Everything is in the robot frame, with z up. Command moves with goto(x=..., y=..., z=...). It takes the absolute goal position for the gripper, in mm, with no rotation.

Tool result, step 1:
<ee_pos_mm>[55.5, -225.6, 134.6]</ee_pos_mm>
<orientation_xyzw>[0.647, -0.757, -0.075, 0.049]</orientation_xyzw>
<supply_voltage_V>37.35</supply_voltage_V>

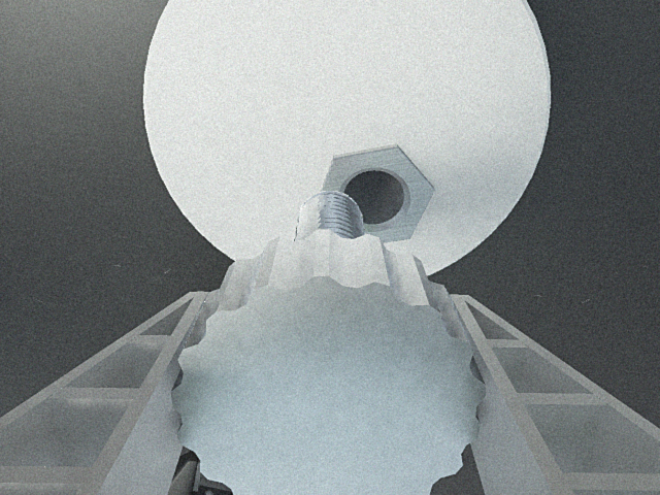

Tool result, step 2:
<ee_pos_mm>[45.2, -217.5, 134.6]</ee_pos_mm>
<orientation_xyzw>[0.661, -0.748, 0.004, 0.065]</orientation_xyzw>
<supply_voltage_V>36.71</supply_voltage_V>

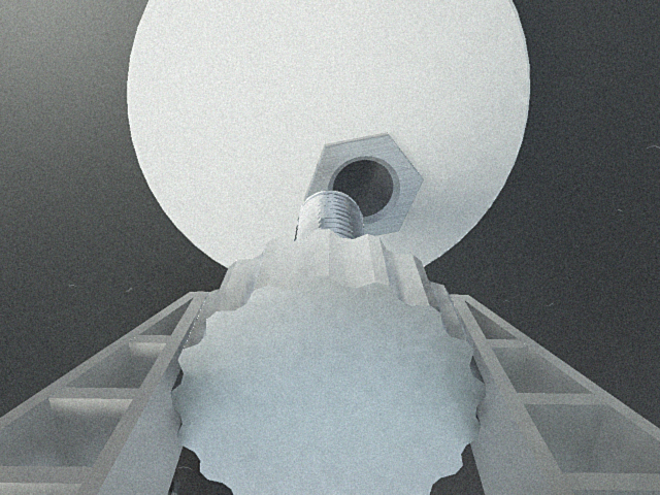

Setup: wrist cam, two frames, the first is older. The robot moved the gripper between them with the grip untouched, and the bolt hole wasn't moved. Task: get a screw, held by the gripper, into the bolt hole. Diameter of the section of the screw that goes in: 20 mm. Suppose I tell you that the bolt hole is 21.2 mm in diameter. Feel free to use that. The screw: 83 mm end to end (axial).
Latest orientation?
[0.661, -0.748, 0.004, 0.065]
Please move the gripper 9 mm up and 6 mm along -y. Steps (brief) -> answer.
Now at [45.2, -217.5, 134.6]
Move by [0.0, -6.0, 9.0]
x: 45.2 + 0.0 = 45.2
y: -217.5 - 6.0 = -223.5
z: 134.6 + 9.0 = 143.6
Final answer: goto(x=45.2, y=-223.5, z=143.6)
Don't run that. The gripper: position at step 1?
[55.5, -225.6, 134.6]
